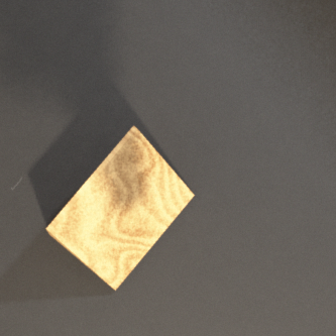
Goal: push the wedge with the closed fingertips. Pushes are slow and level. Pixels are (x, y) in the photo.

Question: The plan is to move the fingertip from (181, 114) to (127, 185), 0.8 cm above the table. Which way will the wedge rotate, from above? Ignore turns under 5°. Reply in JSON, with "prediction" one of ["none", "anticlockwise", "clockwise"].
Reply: {"prediction": "none"}
